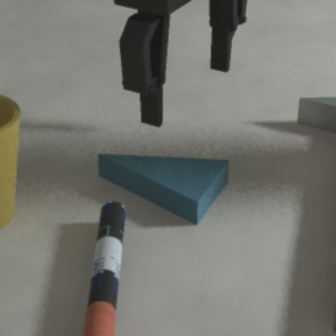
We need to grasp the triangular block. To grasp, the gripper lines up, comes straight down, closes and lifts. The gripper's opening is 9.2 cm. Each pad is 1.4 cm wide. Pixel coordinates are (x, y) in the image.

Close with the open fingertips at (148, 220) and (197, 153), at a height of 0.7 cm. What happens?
It's held firmly, and lifts cleanly.
